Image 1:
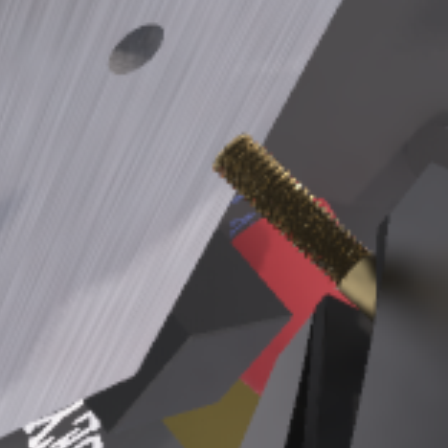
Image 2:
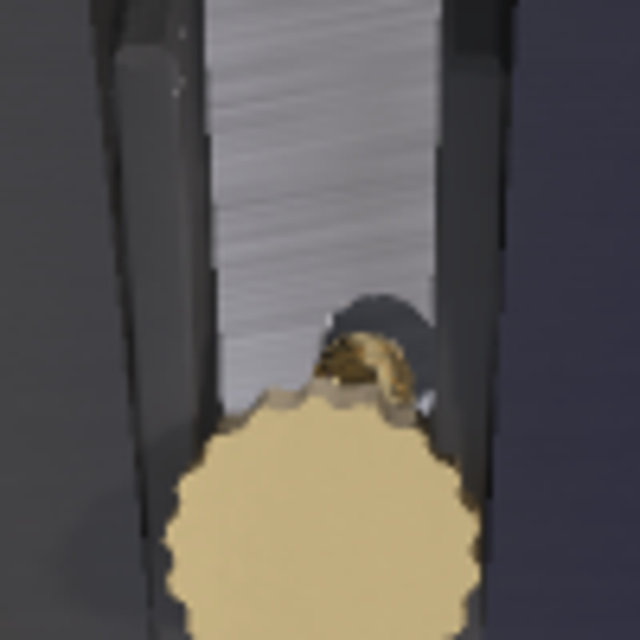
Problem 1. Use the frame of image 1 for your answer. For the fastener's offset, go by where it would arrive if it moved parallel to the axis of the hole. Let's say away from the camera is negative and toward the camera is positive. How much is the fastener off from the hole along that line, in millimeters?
-1.1 mm
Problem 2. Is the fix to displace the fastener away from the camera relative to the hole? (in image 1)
No
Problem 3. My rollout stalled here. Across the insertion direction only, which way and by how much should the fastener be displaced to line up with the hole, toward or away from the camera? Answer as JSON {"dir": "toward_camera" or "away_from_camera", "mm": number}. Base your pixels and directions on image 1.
{"dir": "toward_camera", "mm": 1.1}
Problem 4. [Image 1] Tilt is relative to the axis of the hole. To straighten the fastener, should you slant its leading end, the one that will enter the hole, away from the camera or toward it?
away
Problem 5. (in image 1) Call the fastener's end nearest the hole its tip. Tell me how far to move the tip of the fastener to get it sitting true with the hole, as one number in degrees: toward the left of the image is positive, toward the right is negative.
-5°
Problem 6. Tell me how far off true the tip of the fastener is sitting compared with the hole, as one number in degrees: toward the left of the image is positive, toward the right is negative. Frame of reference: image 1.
5°
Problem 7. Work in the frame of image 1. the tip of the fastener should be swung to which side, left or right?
right
